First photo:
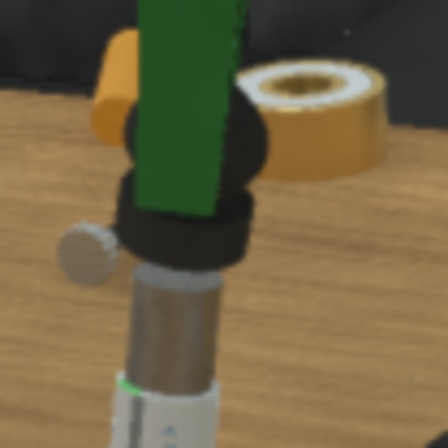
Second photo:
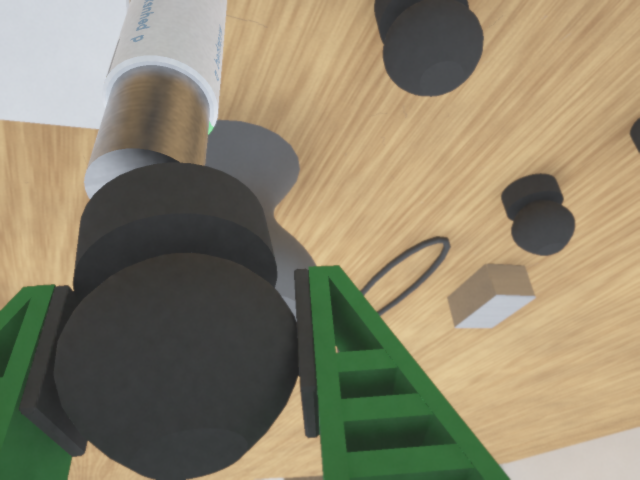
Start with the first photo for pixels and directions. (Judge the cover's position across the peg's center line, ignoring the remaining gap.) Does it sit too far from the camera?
No.
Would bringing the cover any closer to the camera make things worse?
Yes
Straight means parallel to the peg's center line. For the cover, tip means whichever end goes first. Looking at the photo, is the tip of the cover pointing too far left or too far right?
It's pointing too far left.
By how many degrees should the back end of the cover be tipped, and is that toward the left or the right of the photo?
4°, toward the left.
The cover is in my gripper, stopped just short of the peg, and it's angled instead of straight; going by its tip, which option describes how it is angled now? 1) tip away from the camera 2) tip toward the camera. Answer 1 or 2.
1
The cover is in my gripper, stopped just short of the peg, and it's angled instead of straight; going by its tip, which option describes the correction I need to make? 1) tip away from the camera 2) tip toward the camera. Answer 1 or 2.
2
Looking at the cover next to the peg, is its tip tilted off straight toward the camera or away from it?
Its tip is tilted off away from the camera.
